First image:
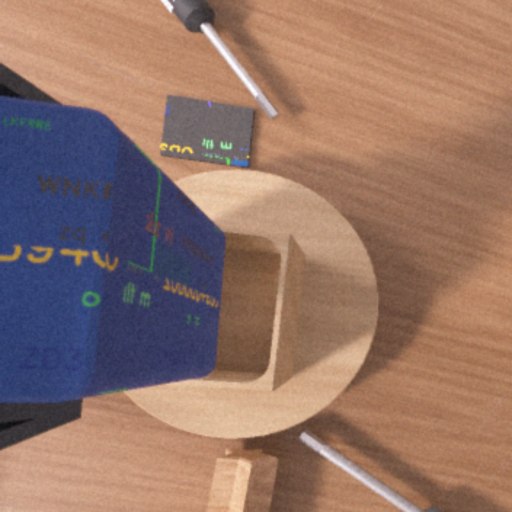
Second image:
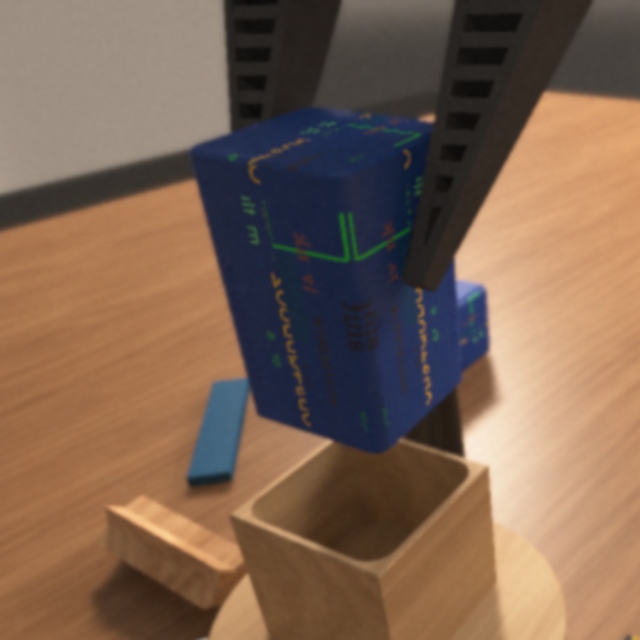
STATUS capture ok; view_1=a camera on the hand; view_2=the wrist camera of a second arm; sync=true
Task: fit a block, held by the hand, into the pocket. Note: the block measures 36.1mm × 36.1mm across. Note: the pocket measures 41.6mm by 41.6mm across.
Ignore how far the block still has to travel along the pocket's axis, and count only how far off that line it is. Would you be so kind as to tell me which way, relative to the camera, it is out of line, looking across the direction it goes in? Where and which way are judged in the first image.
Away from the camera
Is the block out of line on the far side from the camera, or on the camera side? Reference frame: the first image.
On the far side from the camera, 5.8 mm.
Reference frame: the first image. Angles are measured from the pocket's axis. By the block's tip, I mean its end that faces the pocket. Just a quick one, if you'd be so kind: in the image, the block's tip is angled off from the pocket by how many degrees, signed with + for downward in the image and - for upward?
+3°
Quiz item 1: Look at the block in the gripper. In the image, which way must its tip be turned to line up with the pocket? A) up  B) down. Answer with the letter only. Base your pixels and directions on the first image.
A
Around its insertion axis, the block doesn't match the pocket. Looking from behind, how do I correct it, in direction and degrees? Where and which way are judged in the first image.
Clockwise by 3°
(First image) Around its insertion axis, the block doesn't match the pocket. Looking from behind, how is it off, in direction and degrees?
Counter-clockwise by 3°
